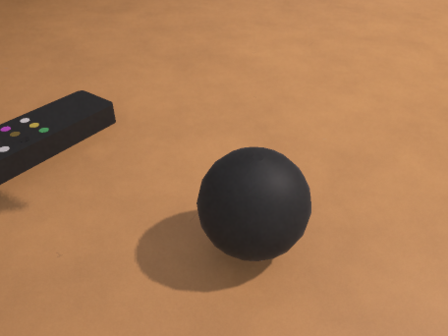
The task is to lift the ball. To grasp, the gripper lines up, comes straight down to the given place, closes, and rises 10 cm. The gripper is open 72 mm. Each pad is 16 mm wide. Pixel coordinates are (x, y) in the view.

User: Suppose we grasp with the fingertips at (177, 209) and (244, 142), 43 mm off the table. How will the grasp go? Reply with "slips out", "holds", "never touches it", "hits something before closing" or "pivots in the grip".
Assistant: slips out
